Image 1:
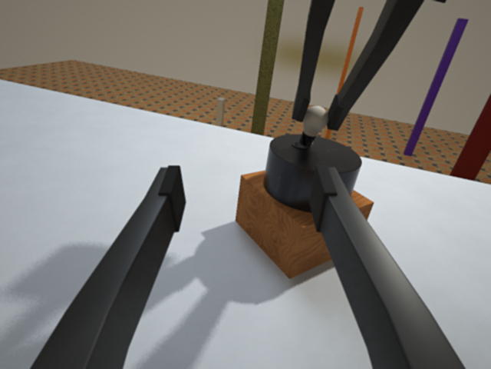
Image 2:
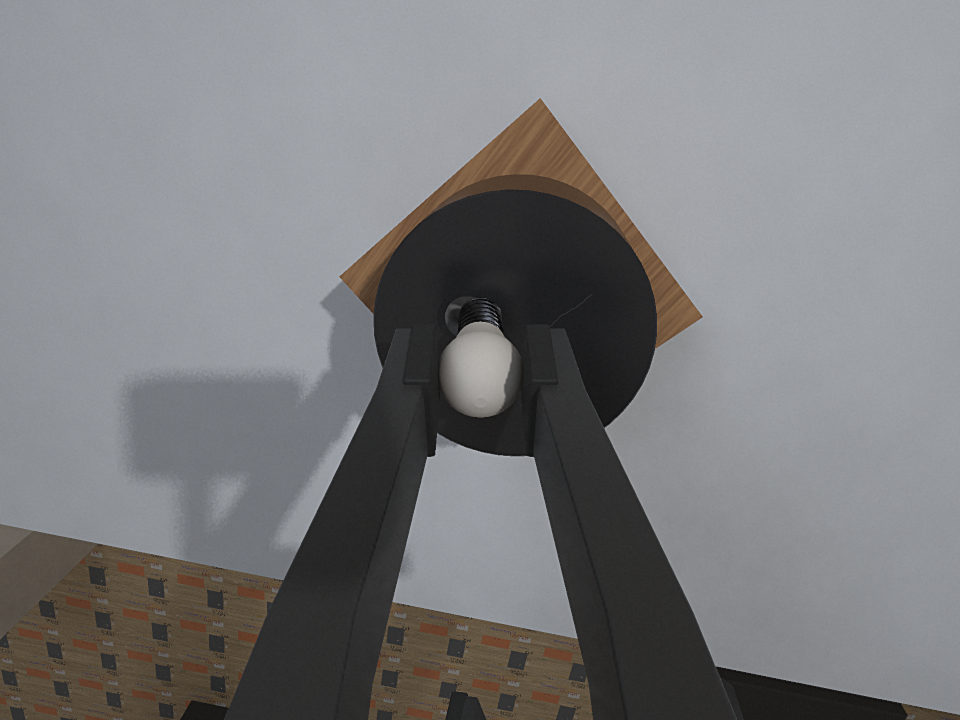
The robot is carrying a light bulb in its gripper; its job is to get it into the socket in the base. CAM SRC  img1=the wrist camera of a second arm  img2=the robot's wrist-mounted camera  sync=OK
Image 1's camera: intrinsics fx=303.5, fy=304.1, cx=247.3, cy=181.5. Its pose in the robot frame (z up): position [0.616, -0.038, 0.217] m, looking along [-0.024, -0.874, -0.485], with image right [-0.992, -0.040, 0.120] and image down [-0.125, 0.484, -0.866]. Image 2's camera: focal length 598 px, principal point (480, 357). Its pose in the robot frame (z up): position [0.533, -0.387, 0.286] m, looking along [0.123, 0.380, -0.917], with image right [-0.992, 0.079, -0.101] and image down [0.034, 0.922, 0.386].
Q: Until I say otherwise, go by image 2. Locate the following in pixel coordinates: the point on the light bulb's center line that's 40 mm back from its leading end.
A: (480, 400)

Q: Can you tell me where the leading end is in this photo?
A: (480, 314)

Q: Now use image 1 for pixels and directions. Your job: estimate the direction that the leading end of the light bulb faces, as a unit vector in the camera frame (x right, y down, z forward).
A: [-0.18, 0.70, 0.70]

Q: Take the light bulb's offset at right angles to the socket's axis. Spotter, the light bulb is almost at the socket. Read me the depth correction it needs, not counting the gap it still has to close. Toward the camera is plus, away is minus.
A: +2 mm

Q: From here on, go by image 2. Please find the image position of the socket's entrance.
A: (467, 318)

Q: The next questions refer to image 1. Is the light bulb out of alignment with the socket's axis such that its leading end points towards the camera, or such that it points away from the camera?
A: Away

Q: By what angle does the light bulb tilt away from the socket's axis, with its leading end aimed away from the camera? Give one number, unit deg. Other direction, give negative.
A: 14

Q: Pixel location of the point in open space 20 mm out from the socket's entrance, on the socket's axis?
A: (305, 126)

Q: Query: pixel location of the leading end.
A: (305, 143)

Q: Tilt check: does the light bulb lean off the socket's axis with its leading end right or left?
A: Left

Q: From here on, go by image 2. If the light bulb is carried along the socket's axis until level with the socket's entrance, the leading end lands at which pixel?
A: (481, 312)

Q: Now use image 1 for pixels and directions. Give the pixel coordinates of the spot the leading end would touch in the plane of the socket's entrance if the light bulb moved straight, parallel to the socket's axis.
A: (305, 145)

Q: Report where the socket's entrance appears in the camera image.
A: (301, 145)
